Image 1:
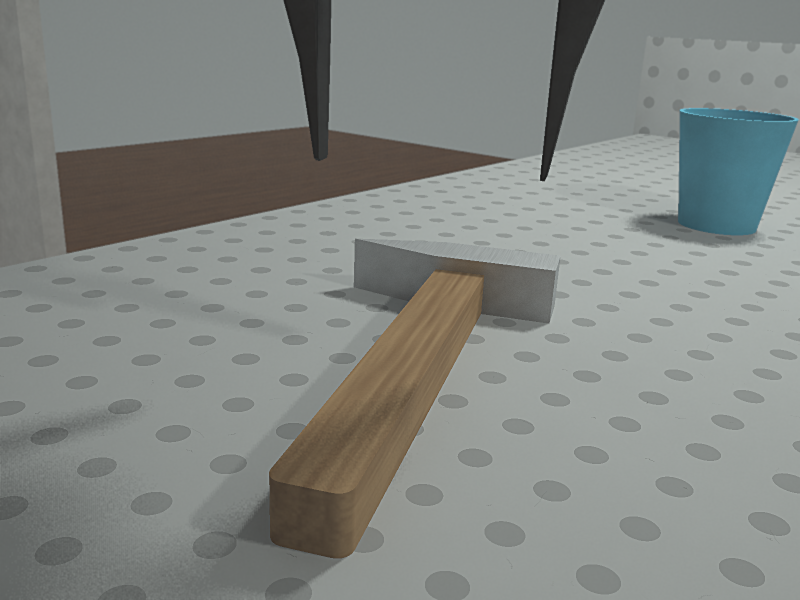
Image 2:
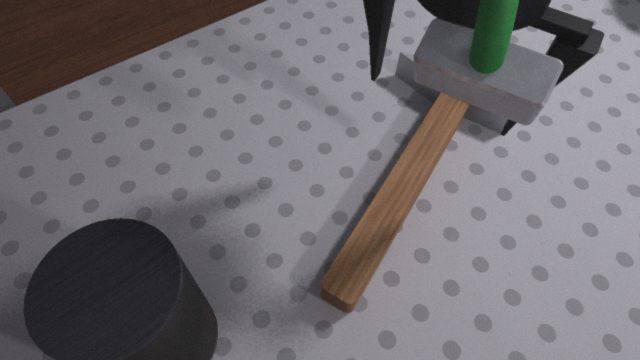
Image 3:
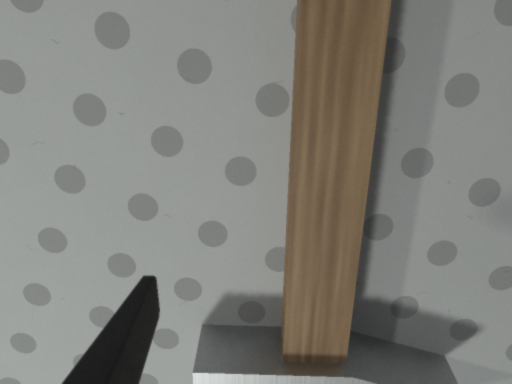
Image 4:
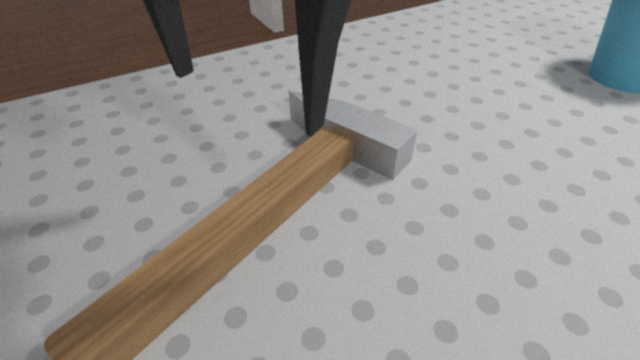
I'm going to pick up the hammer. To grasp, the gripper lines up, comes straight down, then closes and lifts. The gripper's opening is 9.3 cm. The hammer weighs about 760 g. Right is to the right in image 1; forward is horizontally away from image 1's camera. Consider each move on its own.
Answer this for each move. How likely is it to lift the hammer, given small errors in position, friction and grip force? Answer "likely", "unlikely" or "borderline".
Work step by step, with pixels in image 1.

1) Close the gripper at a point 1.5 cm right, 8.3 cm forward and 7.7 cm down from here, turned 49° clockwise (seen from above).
Open fingertips: (404, 258) and (485, 309)
Their height above the table: 1.8 cm
Way in: clear.
The fingers overlap it by 1.3 cm from their tips.
They meet a corner or a slope.
That's too steep for friction to hold.
Answer: unlikely

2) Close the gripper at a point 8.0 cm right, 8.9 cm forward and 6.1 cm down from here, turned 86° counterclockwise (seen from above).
Open fingertips: (548, 280) and (570, 236)
Their height above the table: 3.3 cm
Way in: clear.
Between the pads: nothing. They close 0.3 cm short of it.
Answer: unlikely
